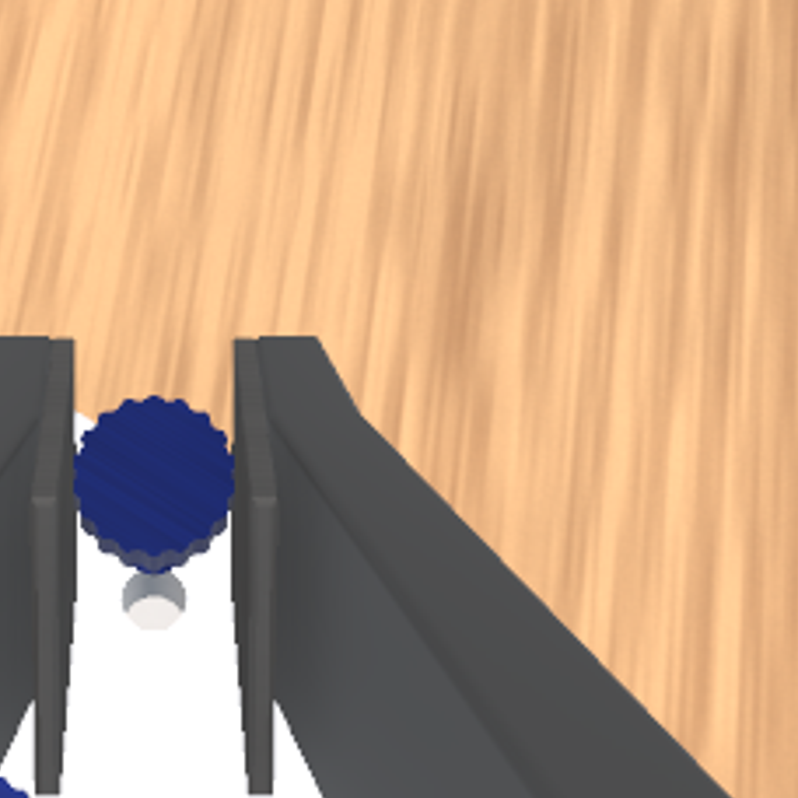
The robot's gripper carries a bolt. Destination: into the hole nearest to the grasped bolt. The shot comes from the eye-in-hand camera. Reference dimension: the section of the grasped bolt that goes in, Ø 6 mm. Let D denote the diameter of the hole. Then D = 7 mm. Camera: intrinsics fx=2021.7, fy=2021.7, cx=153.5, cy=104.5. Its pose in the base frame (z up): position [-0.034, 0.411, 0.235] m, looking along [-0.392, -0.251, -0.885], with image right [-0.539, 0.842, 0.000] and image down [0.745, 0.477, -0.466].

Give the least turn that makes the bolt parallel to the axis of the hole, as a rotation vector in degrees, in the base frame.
[0, 0, 0]
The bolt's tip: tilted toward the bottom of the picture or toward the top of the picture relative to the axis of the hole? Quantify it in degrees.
0°
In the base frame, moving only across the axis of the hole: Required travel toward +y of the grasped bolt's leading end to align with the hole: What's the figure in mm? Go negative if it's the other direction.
0
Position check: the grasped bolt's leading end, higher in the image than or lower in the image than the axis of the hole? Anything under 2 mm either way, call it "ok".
ok
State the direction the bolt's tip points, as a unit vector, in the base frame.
[0.00, 0.00, -1.00]
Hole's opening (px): (154,599)
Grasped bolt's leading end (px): (154,546)
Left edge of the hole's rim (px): (121,599)
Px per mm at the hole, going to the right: 9.4
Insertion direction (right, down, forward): [0.00, 0.47, 0.88]
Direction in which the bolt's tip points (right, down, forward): [0.00, 0.46, 0.89]
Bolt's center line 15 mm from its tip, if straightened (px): (154,500)
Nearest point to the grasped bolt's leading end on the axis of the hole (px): (154,541)
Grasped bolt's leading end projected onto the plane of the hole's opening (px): (154,603)
